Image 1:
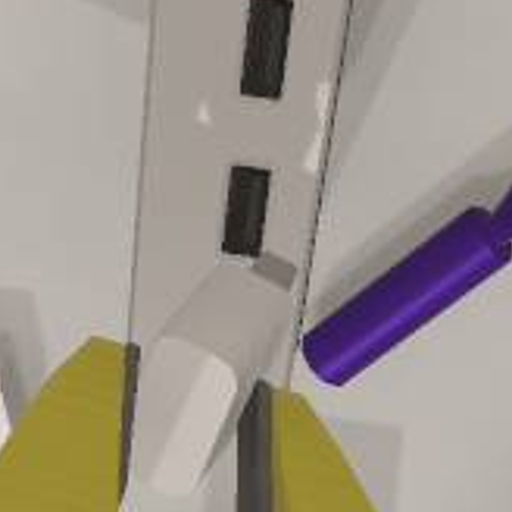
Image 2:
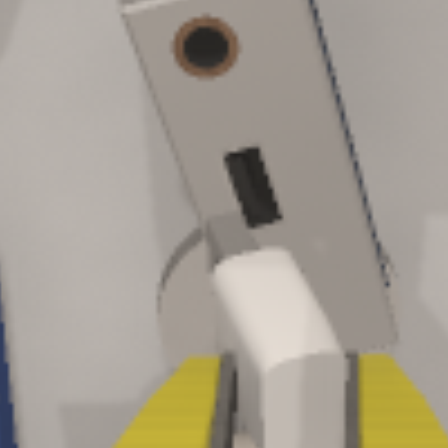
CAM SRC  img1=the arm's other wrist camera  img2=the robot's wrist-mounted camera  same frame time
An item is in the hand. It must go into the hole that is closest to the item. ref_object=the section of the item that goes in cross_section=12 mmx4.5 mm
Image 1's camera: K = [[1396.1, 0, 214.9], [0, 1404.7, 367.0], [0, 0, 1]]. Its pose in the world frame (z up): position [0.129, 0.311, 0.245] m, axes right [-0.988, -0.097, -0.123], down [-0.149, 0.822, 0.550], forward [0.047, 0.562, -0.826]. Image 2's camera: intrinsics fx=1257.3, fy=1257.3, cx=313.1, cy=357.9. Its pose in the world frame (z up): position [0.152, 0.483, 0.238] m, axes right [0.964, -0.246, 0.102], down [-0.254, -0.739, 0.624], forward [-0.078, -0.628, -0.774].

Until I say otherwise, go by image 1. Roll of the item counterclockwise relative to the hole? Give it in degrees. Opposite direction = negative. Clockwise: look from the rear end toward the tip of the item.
-13

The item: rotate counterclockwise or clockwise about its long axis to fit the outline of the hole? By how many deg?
13 degrees counterclockwise

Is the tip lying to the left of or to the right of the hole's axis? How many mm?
4.4 mm right

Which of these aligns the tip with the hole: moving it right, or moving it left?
Left

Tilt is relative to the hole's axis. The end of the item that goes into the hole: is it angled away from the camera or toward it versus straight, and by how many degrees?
Away from the camera, 6°

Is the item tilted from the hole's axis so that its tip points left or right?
Right

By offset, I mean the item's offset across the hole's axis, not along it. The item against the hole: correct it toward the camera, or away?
toward the camera
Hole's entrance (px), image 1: (245, 211)
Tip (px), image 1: (264, 300)
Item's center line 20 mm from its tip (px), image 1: (208, 371)
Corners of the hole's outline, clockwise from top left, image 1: (231, 163), (271, 169), (260, 258), (221, 252)
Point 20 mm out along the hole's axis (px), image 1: (227, 292)
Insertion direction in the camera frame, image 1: [0.12, -0.55, 0.83]
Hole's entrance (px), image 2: (253, 188)
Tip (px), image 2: (224, 251)
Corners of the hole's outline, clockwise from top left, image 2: (222, 155), (258, 145), (282, 220), (248, 229)
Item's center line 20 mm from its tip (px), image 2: (273, 350)
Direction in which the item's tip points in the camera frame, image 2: [-0.33, -0.63, 0.70]
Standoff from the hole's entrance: 16.8 mm
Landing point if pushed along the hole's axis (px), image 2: (218, 183)
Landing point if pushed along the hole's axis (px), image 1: (276, 232)
